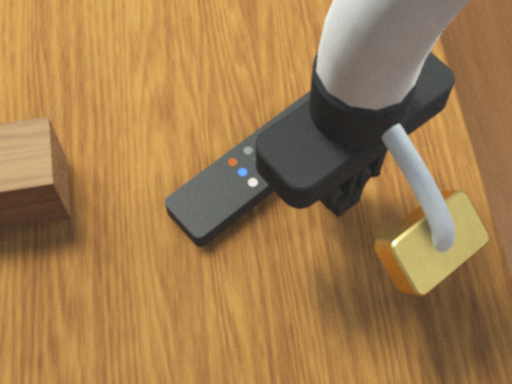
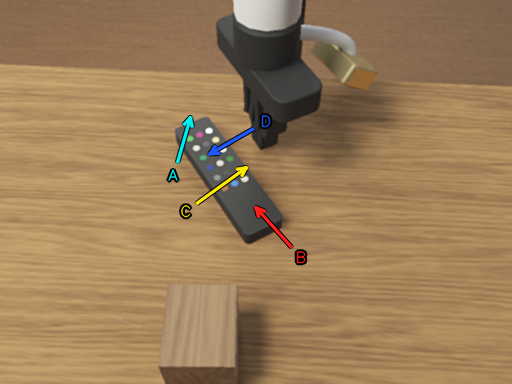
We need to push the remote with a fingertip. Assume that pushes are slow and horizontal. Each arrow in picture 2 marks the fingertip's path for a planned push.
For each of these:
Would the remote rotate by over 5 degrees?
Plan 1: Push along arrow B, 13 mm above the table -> No
